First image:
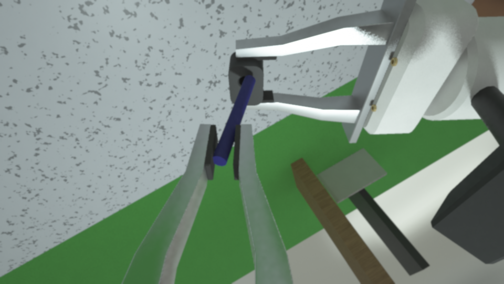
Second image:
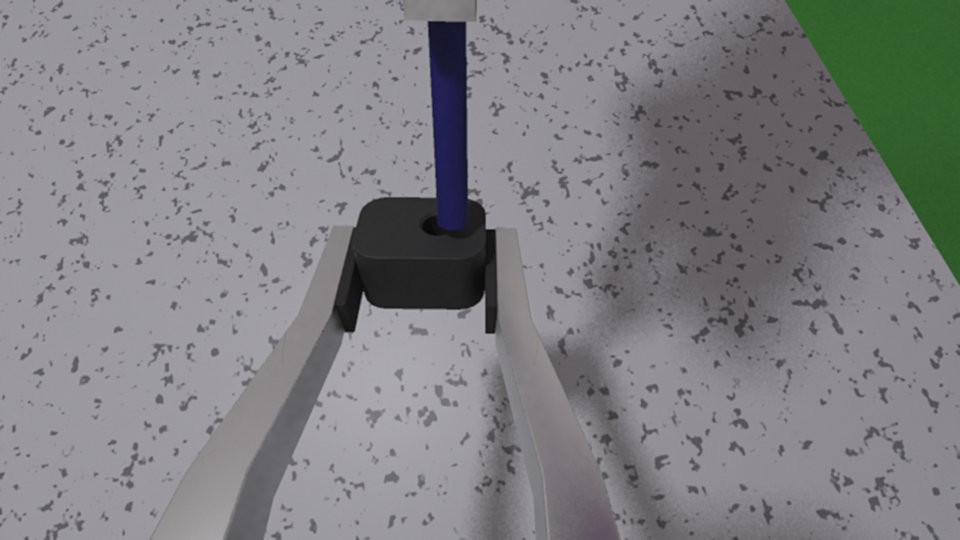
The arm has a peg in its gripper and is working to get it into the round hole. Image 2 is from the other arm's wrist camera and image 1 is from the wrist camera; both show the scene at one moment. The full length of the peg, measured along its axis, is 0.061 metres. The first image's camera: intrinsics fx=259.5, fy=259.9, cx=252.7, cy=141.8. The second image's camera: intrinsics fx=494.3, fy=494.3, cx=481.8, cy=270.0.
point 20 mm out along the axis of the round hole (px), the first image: (243, 103)
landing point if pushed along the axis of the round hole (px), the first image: (250, 77)
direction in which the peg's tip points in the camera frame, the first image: [0.21, -0.73, 0.65]
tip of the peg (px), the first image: (250, 80)
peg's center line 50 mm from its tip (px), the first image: (226, 142)
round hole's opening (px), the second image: (438, 223)
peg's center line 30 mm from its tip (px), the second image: (448, 79)

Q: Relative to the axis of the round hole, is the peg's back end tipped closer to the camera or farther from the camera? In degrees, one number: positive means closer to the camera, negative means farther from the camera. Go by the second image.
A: -12.0

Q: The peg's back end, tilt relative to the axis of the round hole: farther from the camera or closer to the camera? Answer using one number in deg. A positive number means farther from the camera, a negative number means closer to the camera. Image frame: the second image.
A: 12.0
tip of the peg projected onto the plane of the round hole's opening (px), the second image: (453, 233)
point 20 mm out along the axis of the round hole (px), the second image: (433, 147)
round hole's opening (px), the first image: (244, 82)

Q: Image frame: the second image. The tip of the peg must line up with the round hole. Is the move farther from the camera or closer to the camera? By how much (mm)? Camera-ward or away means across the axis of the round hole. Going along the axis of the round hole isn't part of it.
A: farther, 3.6 mm

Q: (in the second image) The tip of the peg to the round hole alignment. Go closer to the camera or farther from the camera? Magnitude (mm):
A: farther, 3.6 mm
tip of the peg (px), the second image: (452, 222)
